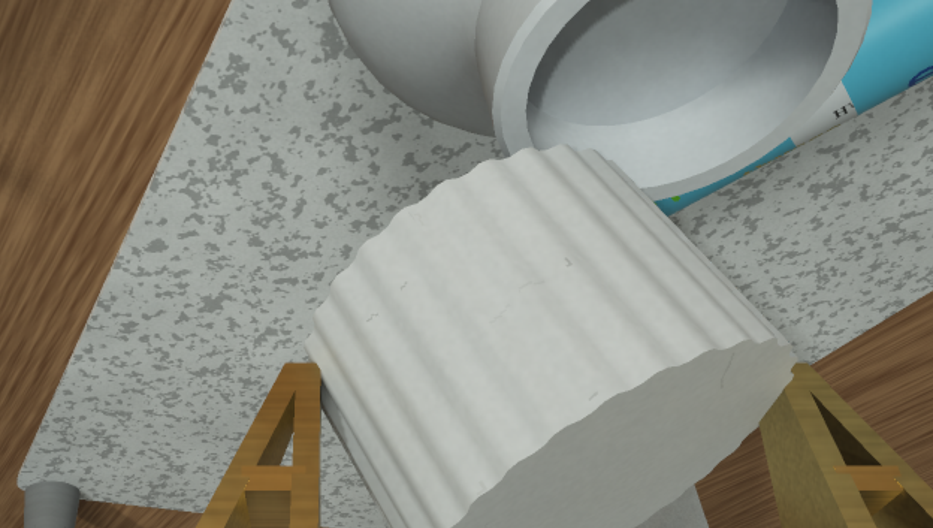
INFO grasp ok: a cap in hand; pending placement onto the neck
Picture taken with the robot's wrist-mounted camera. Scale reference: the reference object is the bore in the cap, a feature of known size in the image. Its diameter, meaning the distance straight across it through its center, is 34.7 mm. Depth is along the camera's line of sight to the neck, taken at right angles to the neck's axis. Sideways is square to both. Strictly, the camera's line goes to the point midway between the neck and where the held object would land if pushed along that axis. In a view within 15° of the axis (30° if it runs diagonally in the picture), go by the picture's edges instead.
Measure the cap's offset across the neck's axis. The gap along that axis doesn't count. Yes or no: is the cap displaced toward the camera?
No

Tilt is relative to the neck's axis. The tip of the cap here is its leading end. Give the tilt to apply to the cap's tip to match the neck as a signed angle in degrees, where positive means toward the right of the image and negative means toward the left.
+19.8°

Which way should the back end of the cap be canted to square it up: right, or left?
It should be canted left.

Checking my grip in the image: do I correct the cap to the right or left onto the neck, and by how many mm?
Right, 24.1 mm

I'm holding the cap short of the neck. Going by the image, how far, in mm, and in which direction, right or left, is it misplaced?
24.1 mm, left
